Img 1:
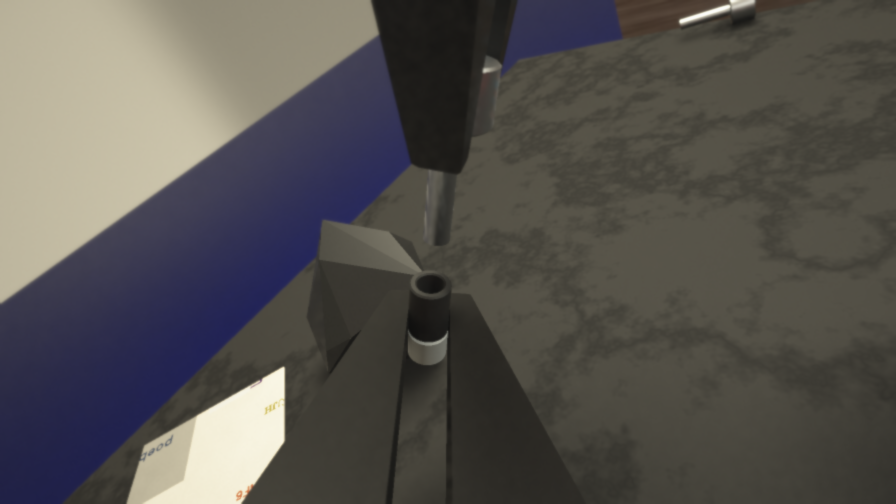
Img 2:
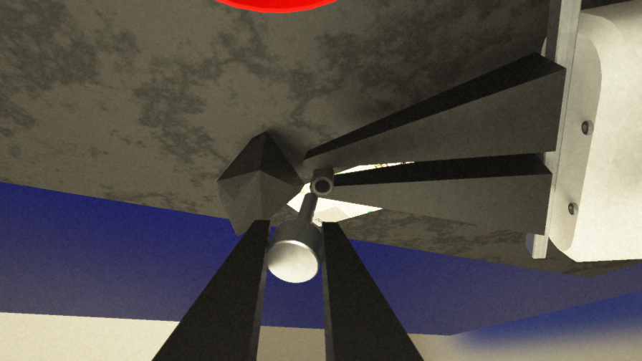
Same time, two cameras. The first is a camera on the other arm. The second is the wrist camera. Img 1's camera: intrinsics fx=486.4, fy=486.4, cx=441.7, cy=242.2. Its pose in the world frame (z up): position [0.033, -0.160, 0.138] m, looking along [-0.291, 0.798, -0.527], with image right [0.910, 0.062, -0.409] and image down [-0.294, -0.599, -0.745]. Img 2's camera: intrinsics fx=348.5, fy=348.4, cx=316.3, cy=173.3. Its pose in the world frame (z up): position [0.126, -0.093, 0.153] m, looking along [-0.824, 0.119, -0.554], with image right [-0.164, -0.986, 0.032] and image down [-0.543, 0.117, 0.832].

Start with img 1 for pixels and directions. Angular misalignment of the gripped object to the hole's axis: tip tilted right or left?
Left
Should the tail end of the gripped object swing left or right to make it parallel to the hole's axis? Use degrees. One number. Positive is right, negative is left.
-2
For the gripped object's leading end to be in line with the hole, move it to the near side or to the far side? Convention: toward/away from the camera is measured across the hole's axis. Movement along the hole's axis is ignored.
Near side
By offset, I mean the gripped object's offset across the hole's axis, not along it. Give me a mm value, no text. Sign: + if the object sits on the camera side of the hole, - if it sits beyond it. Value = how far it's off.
-4.5
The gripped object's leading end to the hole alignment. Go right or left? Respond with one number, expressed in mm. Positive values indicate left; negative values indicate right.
0.8
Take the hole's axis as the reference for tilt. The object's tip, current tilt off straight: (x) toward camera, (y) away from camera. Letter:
x
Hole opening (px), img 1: [430, 283]
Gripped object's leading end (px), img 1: [436, 238]
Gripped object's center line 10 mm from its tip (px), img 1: [440, 199]
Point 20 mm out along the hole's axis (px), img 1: [434, 210]
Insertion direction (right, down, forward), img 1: [-0.05, 0.80, 0.60]
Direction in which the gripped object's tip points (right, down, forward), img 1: [-0.09, 0.85, 0.52]
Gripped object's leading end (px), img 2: [310, 198]
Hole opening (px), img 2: [322, 186]
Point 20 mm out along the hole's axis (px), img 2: [320, 213]
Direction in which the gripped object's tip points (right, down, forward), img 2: [0.15, -0.48, 0.87]
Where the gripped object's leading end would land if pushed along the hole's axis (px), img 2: [312, 186]
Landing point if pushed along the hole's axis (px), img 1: [434, 270]
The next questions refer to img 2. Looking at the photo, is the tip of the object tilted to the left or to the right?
To the right.
